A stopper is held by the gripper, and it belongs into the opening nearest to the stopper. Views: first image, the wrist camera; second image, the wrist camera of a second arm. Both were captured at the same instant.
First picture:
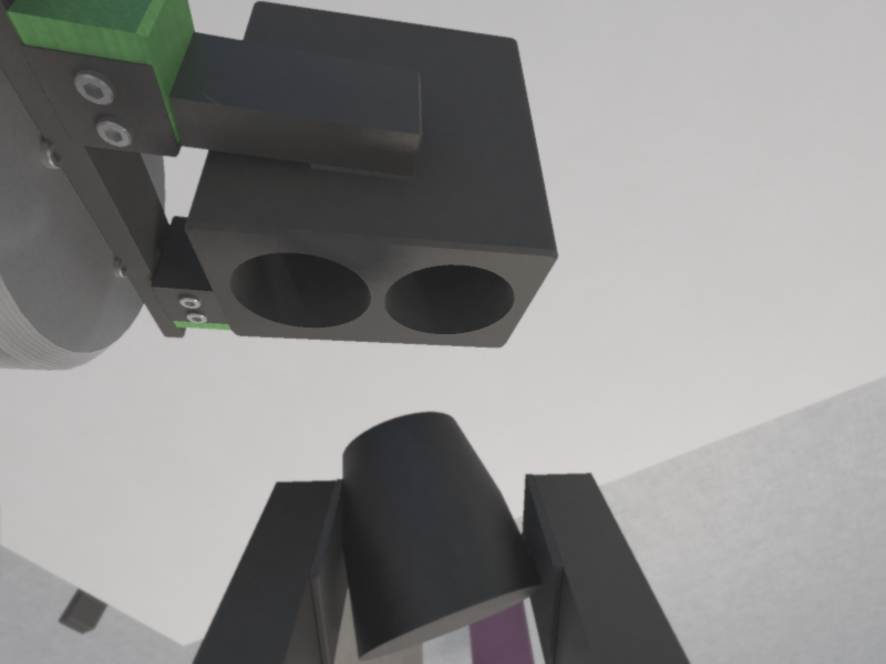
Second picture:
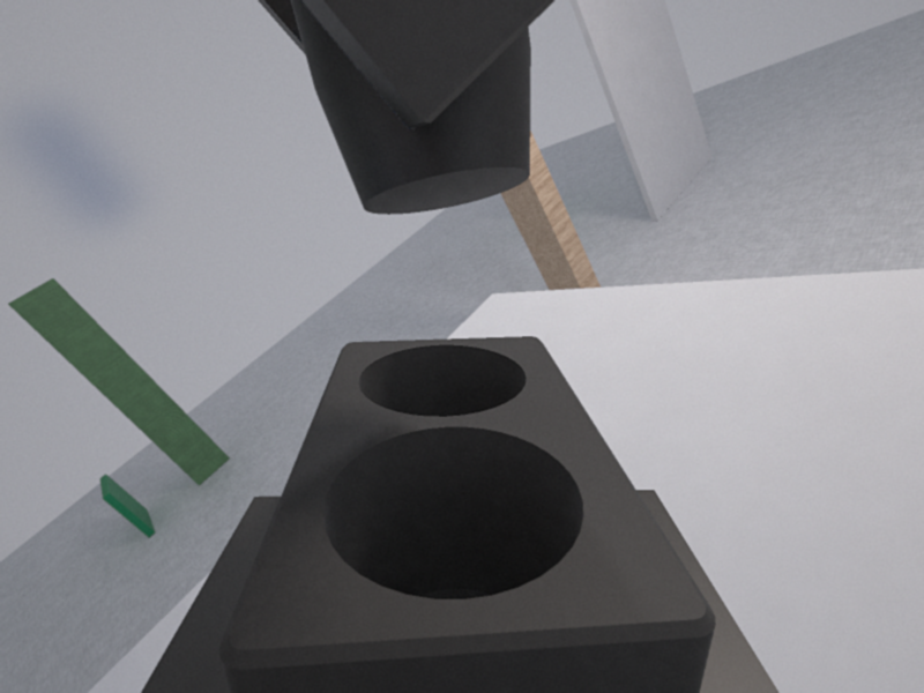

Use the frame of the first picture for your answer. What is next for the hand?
Tilt the stopper's back end 17° left and 8° away from the camera, pivoting on its leading end. Shift the stopper 10.2 mm right and 0.8 mm away from the camera. Then slide it straight in.
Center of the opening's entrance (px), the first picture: [449, 303]
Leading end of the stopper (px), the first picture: [401, 443]
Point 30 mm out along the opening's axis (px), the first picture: [455, 437]
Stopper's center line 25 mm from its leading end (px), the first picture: [444, 587]
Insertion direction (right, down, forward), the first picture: [-0.03, -0.87, 0.50]
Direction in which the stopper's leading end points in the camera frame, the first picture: [-0.32, -0.76, 0.57]
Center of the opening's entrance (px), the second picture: [442, 375]
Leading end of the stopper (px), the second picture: [446, 193]
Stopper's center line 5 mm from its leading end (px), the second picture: [439, 155]
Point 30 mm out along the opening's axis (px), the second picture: [438, 194]
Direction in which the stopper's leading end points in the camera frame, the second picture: [0.19, 0.98, 0.09]
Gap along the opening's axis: 30.9 mm
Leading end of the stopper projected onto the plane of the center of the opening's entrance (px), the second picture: [450, 403]
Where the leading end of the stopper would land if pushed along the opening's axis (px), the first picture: [402, 302]

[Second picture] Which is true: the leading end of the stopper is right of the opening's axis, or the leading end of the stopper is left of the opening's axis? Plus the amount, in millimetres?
Right, 1.1 mm

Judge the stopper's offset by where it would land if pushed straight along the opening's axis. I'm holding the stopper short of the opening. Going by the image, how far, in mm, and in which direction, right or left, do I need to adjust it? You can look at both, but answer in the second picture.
1.1 mm, left
